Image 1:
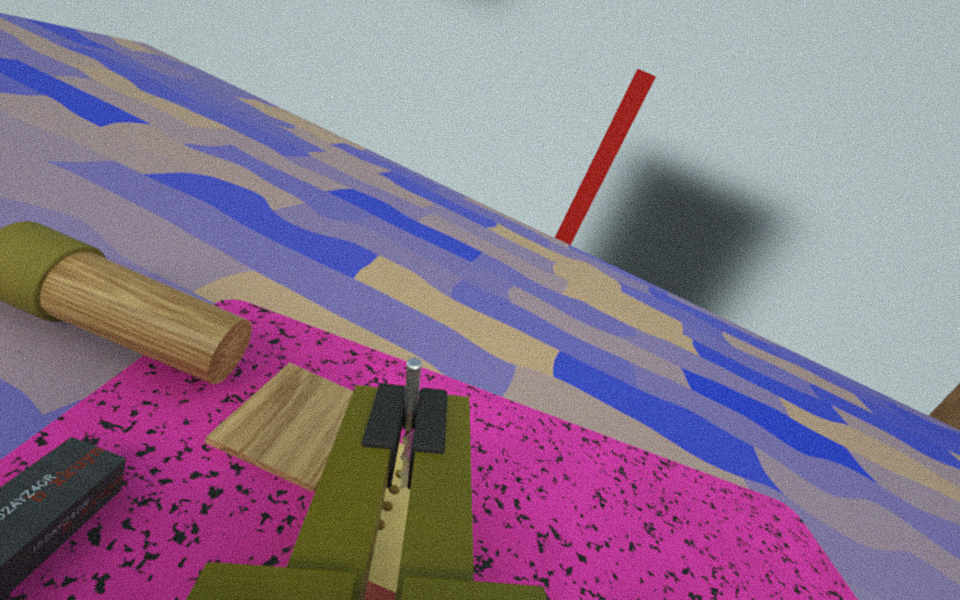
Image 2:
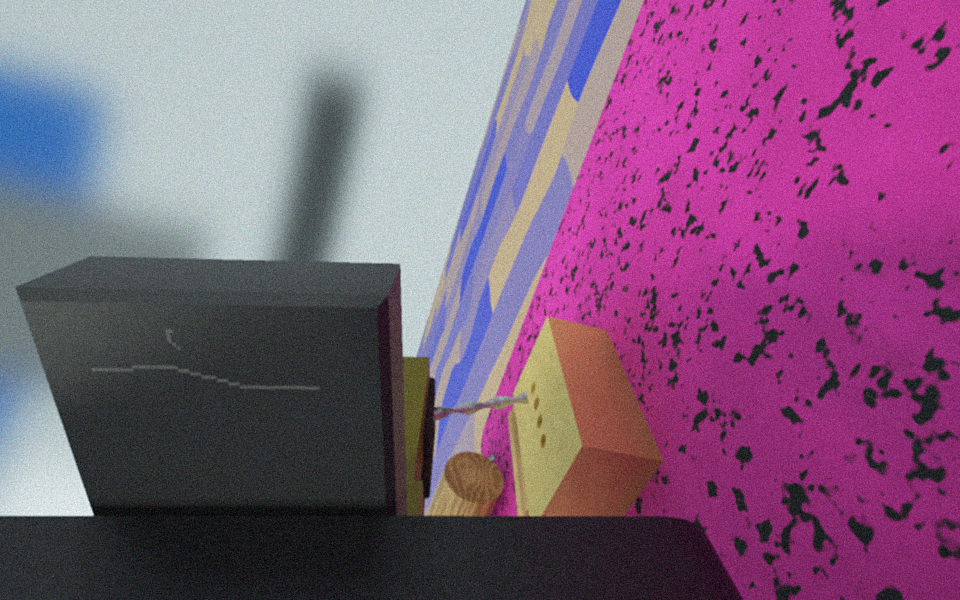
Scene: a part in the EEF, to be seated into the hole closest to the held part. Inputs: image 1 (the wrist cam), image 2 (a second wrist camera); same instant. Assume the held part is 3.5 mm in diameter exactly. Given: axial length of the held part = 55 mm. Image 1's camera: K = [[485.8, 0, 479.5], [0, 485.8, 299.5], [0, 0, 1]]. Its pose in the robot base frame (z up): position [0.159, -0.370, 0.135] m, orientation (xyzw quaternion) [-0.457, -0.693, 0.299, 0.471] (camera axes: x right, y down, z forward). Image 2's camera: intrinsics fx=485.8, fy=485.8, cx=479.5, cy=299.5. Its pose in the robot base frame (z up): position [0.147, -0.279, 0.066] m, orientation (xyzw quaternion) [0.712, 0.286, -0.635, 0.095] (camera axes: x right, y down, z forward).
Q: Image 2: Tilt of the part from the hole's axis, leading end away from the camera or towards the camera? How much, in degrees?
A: away, 6°
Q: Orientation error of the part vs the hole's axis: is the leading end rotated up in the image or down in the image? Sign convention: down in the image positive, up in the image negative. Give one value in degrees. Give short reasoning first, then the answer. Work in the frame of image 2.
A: Leading end at (526, 398)
20 mm back along its center line: (458, 409)
If it were straight, that would be at (457, 383)
The difference has a component of 25.1 px down in the image
At about 3.78 px/mm, that's 25.1 / 3.78 = 6.6 mm
Its tail end leans asin(6.6 / 20) = 19° that way, so its leading end points up in the image
=> -19
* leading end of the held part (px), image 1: (403, 485)
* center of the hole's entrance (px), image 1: (394, 489)
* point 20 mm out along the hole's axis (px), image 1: (415, 441)
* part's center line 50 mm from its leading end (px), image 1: (413, 375)
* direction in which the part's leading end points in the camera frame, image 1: [-0.14, 0.76, 0.63]
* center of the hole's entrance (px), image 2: (536, 403)
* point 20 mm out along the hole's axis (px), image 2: (469, 390)
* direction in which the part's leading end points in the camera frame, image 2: [0.94, -0.09, 0.32]
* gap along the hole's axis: 3.8 mm
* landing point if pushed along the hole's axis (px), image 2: (539, 400)
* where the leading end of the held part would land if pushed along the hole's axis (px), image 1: (399, 494)
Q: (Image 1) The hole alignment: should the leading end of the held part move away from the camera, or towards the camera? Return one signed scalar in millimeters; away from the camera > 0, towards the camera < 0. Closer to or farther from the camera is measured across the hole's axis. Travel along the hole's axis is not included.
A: +0.9
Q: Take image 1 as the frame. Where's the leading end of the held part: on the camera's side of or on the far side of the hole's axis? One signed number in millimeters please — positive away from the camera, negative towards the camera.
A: -0.9
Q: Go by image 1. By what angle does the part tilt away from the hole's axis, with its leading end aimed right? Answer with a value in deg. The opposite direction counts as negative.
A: +10
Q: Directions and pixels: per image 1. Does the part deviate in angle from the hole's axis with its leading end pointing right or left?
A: right
